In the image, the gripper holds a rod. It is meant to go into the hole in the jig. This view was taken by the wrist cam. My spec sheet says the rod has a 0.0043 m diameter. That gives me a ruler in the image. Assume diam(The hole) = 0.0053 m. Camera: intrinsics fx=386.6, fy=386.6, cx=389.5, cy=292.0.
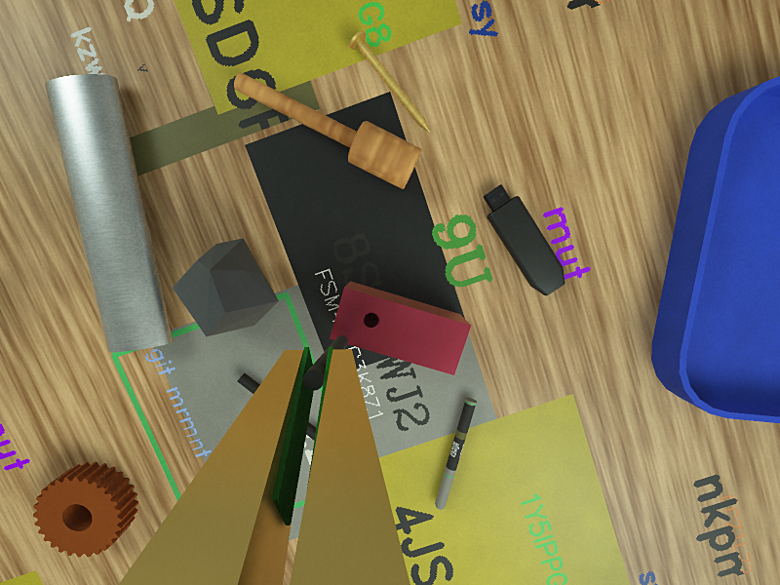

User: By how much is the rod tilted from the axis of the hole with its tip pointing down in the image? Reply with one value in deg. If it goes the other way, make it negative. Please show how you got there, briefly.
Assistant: Tip at (341, 341)
50 mm back along its center line: (314, 378)
If it were straight, that would be at (313, 402)
The difference has a component of 24.3 px up in the image
At about 4.56 px/mm, that's 24.3 / 4.56 = 5.3 mm
Its back end leans asin(5.3 / 50) = 6° that way, so its tip points down in the image
Final answer: 6
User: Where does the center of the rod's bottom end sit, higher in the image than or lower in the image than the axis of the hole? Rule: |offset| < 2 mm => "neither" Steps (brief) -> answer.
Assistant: Tip at (341, 341), hole at (371, 320)
Gap along the axis ≈ 4.4 mm
Pushed straight in, it lands at (343, 338)
Its miss has a component of 17.8 px down in the image
Scale that way ≈ 2.8 px/mm
Offset = 17.8 / 2.8 = 6.4 mm
Final answer: lower
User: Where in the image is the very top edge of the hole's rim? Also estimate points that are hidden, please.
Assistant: (371, 313)
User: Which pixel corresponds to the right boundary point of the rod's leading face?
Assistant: (348, 341)
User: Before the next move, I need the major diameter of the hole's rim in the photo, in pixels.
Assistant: 15
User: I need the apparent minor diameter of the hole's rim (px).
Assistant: 15
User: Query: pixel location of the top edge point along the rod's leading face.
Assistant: (341, 335)
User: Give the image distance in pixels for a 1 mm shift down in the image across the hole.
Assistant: 2.8
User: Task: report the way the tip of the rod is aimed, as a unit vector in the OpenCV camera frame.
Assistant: [-0.01, -0.03, 1.00]
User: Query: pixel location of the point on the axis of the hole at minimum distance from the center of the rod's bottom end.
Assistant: (370, 323)
